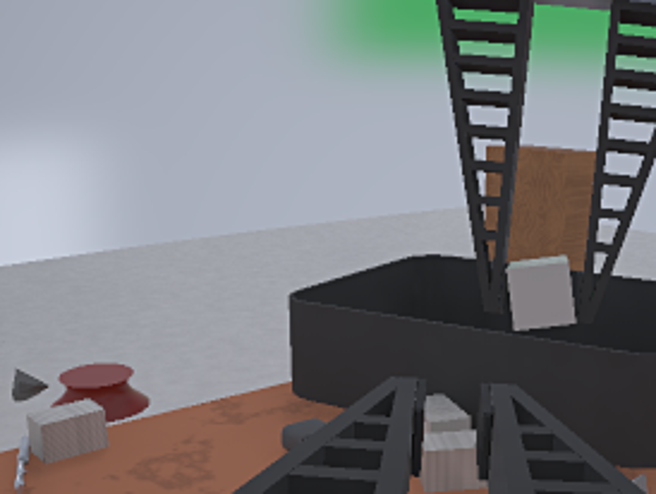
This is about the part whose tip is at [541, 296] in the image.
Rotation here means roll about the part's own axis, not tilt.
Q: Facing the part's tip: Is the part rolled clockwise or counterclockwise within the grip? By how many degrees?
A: counterclockwise, 13 degrees

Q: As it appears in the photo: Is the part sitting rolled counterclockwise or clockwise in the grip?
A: counterclockwise

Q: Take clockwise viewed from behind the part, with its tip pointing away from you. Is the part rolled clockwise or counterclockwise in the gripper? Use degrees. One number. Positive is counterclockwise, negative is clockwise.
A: -13
